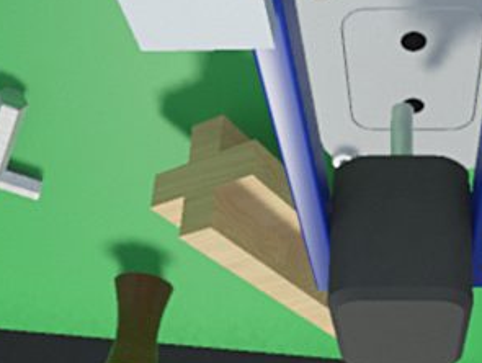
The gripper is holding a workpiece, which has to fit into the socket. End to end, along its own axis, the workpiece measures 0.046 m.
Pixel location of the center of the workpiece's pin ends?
(402, 139)
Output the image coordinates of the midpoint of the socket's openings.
(413, 75)
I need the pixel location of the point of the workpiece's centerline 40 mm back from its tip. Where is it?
(401, 312)
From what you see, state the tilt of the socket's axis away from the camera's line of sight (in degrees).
47.9°
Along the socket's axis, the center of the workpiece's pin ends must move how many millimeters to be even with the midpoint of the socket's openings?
15.2 mm
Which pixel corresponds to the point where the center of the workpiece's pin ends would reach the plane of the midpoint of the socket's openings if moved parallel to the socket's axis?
(402, 80)
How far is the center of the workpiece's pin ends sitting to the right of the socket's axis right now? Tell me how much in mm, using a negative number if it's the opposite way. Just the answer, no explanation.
-2.2
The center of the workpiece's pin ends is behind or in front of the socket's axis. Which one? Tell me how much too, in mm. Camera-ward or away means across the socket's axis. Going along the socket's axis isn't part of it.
Behind, 1.5 mm
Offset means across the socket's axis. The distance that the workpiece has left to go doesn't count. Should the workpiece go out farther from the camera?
No
